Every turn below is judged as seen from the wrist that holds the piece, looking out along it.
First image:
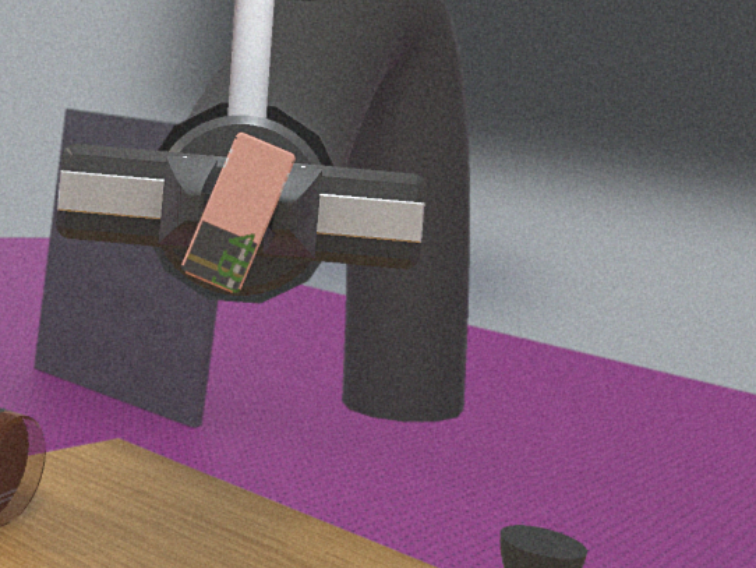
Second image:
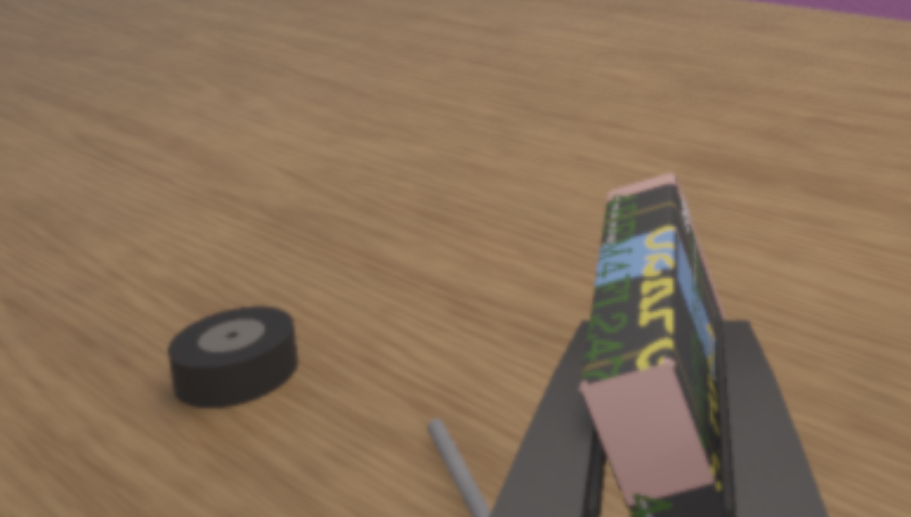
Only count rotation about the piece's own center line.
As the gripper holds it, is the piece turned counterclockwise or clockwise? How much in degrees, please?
counterclockwise, 18°
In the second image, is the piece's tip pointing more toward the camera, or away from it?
away
